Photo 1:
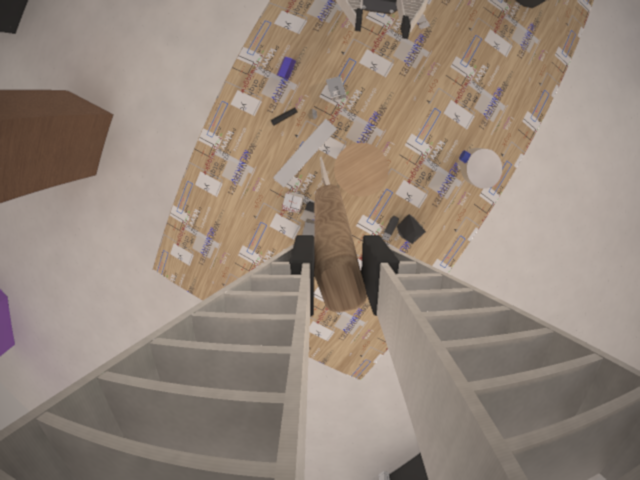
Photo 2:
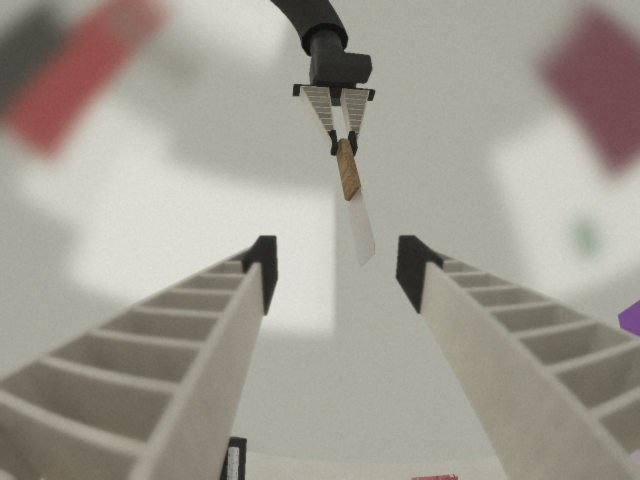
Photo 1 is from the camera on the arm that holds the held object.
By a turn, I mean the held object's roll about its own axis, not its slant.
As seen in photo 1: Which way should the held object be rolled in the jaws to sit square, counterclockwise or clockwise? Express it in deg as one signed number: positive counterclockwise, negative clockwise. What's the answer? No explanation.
-17.2

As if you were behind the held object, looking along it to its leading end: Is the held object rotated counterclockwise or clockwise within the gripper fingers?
counterclockwise
